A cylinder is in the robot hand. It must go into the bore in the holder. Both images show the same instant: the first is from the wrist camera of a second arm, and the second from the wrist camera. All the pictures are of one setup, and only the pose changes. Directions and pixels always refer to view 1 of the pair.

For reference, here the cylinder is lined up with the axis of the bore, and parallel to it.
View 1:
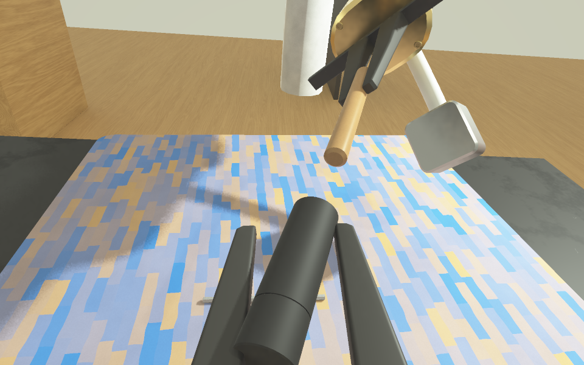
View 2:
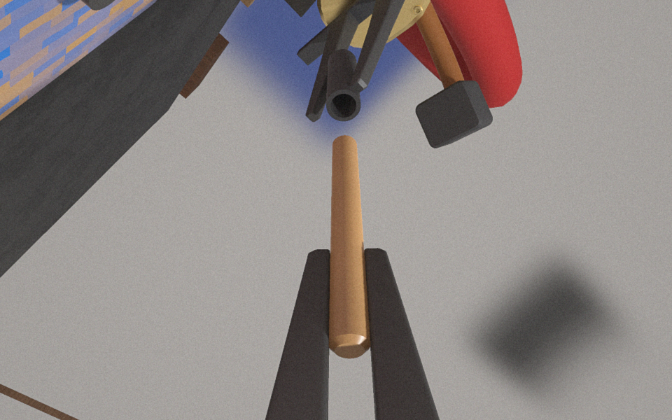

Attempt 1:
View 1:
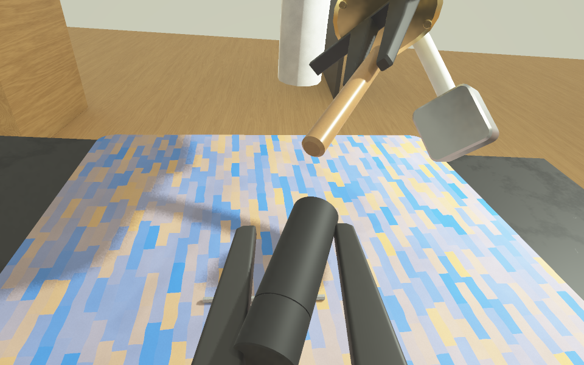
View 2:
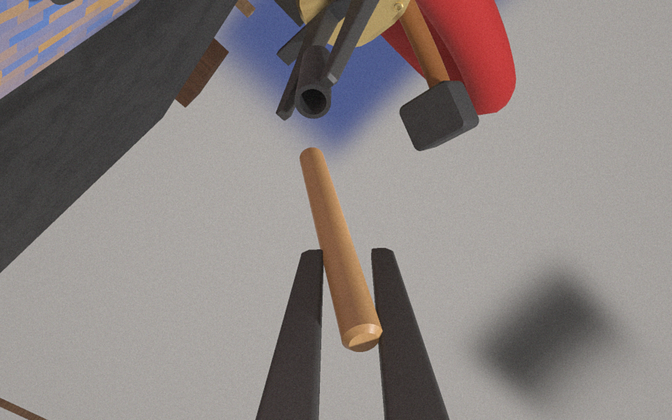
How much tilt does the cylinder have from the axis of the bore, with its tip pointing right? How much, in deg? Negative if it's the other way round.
-8.7
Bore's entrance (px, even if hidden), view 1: (315, 214)
